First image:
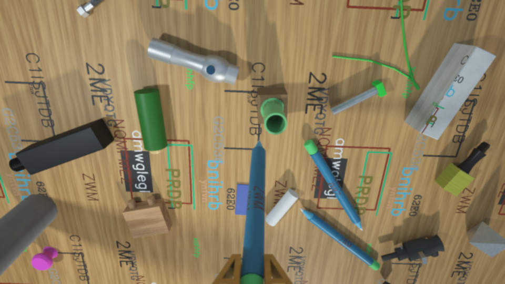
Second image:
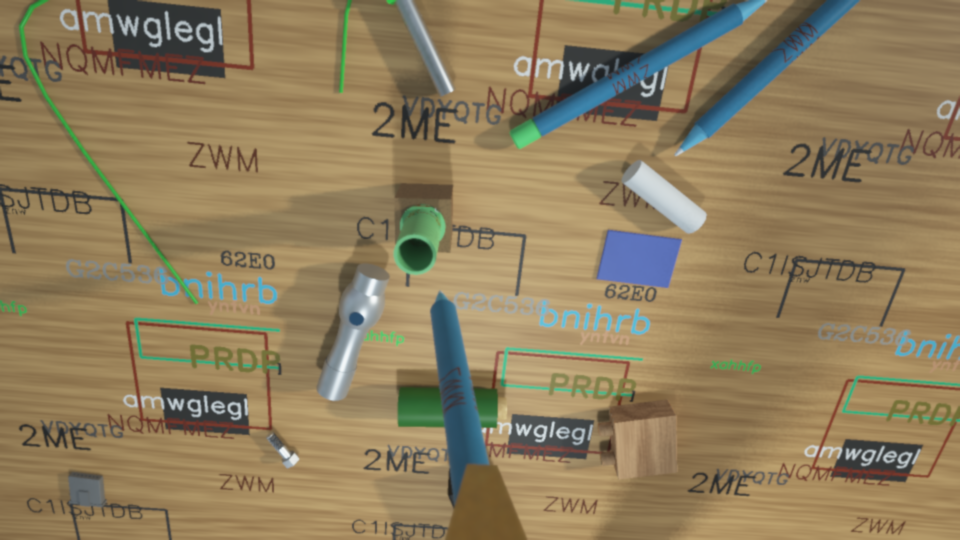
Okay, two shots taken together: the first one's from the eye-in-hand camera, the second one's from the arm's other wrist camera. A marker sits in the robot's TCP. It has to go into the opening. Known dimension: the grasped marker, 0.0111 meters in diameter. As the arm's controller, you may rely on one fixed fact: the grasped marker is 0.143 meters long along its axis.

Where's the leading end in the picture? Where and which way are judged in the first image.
(259, 140)
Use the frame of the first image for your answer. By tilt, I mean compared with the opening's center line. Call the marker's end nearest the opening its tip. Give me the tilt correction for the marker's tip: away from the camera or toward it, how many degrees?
Away from the camera, 7.2°
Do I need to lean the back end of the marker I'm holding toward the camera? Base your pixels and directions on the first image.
Yes.
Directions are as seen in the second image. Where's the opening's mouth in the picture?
(415, 255)
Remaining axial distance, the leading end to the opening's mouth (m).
0.0074 m
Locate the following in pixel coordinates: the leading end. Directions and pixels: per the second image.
(439, 291)
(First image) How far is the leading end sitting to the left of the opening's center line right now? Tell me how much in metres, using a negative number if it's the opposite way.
+0.0153
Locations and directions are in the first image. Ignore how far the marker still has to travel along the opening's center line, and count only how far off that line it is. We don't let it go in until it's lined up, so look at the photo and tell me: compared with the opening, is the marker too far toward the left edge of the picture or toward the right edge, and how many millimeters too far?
Toward the left edge, 15.3 mm
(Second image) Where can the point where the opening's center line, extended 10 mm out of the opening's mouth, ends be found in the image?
(412, 263)
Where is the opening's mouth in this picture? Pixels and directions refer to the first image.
(275, 124)
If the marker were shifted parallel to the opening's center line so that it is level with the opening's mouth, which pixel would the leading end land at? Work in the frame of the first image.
(259, 137)
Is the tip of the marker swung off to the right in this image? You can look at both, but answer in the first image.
Yes.
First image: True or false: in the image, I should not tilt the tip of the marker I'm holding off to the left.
False
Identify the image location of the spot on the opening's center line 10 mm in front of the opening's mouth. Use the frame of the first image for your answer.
(276, 128)
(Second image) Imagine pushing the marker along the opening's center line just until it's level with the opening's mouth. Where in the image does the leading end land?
(440, 284)
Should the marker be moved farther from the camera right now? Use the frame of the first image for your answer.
No
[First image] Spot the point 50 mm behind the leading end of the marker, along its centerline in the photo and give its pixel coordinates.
(257, 176)
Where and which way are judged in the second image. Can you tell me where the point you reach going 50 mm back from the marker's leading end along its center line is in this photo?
(450, 353)
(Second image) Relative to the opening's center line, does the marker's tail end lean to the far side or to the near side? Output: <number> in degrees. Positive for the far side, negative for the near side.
+1.4
